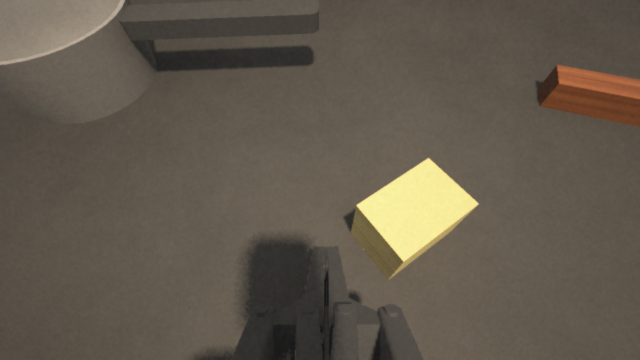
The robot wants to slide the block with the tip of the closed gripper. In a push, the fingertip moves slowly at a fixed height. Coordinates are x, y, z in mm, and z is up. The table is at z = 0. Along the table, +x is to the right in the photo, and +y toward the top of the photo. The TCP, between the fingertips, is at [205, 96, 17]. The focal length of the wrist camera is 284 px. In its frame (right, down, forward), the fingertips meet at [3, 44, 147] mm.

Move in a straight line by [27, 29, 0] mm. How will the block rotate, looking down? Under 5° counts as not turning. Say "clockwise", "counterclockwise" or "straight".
clockwise

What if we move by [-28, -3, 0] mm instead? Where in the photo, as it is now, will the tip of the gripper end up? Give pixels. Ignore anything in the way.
[271, 269]
